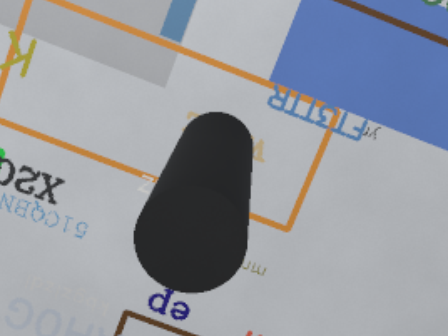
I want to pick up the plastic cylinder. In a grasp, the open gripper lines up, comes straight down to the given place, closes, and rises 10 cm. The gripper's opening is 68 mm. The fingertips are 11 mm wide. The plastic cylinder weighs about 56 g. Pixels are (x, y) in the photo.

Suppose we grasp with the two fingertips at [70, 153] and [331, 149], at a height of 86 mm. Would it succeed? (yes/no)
no
